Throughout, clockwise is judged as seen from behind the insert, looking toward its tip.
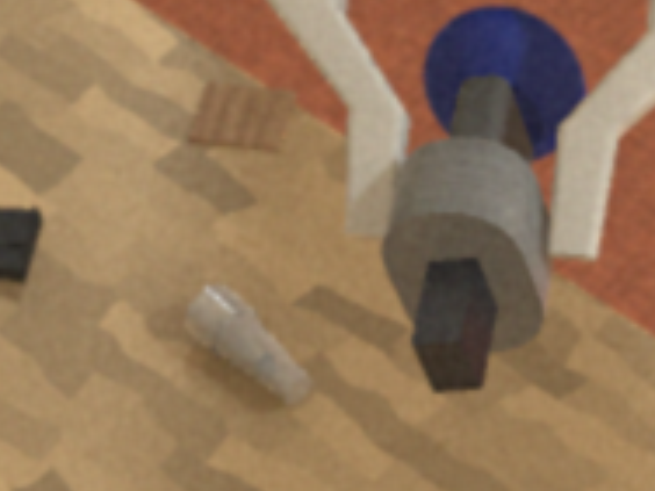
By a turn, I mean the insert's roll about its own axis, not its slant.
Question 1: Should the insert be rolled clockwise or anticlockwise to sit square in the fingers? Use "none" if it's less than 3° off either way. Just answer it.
Anticlockwise

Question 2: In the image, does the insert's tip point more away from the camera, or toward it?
Toward
